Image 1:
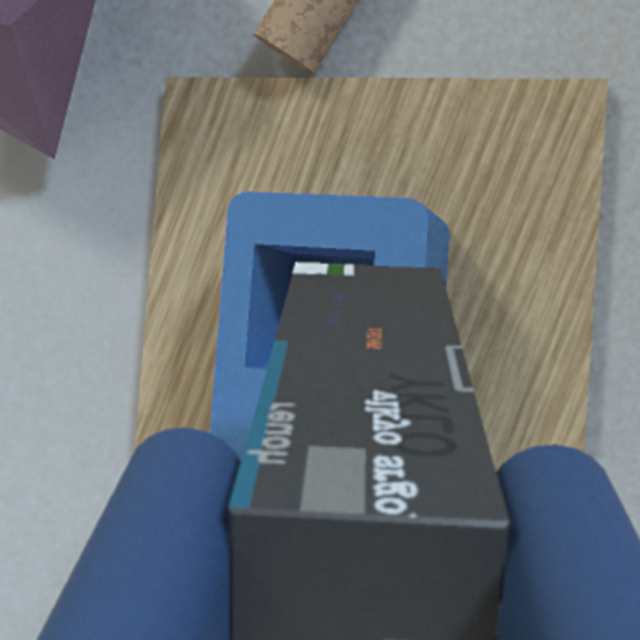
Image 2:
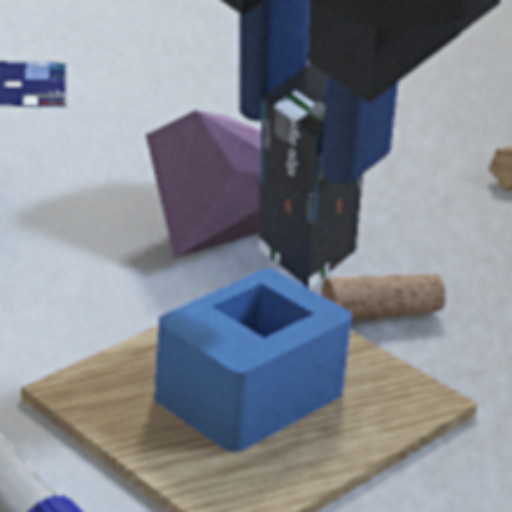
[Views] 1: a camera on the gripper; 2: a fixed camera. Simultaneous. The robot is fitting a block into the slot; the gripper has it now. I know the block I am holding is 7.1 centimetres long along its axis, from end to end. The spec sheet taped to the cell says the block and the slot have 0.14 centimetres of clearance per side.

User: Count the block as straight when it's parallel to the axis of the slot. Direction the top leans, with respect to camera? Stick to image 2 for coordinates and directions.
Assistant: Toward the camera.

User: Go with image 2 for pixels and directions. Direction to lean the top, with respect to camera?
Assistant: Away from the camera.

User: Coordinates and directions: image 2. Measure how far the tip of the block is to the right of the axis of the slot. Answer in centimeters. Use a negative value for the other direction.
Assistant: 1.25

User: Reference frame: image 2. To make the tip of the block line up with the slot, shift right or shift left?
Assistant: left

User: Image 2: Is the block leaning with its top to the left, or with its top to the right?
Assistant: Top to the left

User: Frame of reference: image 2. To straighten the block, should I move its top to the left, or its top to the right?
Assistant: Top to the right

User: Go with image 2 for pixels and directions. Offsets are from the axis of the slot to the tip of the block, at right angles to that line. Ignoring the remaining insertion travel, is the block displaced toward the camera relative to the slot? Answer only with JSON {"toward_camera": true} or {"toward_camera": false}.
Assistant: {"toward_camera": true}
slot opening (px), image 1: [308, 309]
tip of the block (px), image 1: [365, 332]
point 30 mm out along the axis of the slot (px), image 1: [258, 306]
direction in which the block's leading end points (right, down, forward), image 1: [0.07, -0.28, 0.96]
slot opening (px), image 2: [262, 309]
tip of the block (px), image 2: [307, 250]
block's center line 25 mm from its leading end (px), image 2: [310, 200]
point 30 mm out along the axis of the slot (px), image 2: [269, 232]
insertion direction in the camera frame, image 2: [-0.02, 0.92, 0.39]
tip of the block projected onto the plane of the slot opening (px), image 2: [298, 337]
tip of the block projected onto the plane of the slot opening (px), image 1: [403, 331]
